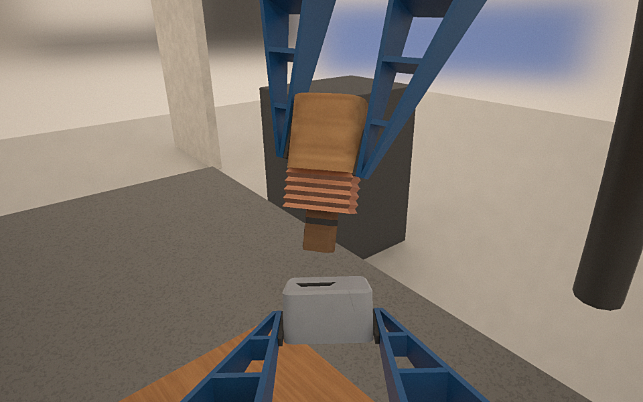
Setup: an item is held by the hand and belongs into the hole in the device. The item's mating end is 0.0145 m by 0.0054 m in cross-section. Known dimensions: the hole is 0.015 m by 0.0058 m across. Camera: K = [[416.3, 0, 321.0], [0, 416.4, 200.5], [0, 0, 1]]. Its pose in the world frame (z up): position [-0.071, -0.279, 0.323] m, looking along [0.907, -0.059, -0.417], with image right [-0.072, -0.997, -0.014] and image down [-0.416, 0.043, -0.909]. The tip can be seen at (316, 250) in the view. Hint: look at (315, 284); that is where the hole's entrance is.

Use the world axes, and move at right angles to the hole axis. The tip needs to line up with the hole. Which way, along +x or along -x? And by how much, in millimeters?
6.2 mm -x
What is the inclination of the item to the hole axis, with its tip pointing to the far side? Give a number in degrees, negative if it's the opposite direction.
-0.5
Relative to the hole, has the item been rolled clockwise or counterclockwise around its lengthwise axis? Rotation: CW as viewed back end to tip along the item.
Clockwise
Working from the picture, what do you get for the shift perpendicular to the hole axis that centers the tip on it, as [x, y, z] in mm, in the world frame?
[-6.2, 1.0, 2.8]
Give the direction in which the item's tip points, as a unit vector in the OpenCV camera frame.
[-0.10, 0.99, 0.00]
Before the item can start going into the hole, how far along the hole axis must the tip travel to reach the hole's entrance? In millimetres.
12.8 mm
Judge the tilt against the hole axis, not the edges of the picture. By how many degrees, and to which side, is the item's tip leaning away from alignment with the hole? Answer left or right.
7.4 degrees, left
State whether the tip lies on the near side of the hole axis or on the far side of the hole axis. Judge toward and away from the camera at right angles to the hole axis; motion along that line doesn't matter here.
Far side
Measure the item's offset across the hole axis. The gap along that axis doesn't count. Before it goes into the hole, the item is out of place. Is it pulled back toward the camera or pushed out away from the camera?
Pushed out
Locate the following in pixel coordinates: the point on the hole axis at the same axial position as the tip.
(314, 253)
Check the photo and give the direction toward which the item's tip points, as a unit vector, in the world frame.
[-0.40, 0.14, -0.90]
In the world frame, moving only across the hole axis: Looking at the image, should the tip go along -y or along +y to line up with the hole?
+y
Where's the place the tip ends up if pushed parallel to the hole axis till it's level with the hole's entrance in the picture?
(317, 281)
